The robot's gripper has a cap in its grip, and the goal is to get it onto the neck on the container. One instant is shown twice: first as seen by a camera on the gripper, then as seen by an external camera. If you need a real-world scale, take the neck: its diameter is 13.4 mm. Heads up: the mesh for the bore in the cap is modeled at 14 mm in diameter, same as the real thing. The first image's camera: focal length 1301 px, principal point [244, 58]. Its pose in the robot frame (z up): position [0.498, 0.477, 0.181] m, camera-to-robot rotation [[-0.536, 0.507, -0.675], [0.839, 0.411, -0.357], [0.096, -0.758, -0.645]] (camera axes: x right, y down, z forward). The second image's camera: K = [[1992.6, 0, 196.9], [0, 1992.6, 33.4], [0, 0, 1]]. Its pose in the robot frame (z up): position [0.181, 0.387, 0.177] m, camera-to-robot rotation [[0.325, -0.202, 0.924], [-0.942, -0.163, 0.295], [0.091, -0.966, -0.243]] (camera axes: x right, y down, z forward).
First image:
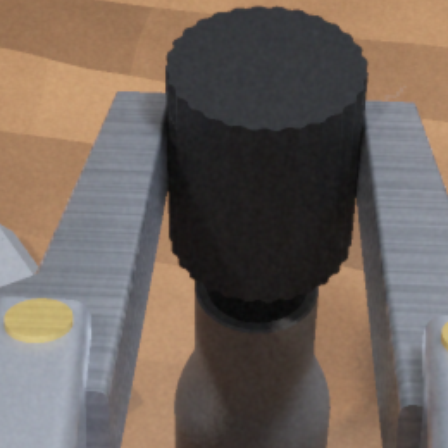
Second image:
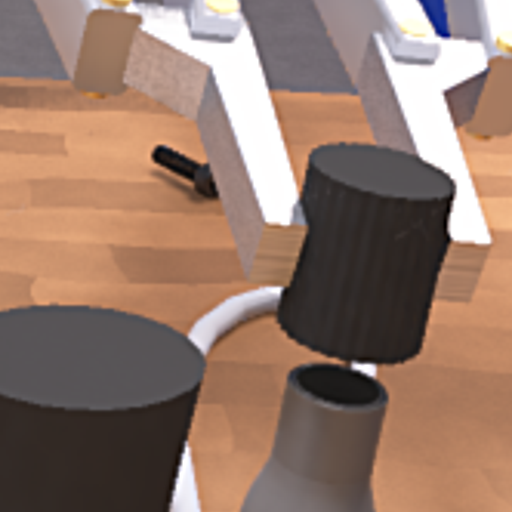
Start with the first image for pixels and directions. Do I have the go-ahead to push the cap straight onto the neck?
Yes. It's lined up and straight, so push it straight on.
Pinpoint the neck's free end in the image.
[256, 283]
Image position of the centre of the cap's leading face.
[260, 233]
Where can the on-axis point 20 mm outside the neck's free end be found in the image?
[262, 144]
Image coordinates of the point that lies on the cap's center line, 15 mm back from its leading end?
[264, 123]
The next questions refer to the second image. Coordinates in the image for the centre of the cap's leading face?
[348, 331]
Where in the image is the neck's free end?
[338, 385]
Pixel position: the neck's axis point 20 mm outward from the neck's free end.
[369, 242]
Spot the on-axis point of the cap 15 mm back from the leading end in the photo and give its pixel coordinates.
[372, 223]
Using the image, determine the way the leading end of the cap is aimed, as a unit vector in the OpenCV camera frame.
[-0.18, 0.95, 0.27]
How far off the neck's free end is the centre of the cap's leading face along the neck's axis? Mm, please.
8 mm
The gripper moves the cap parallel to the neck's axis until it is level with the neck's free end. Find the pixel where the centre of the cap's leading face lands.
[337, 385]
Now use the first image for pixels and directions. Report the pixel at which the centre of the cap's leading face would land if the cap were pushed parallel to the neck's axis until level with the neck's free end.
[258, 283]
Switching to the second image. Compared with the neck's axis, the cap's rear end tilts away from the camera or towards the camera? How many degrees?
0.0°
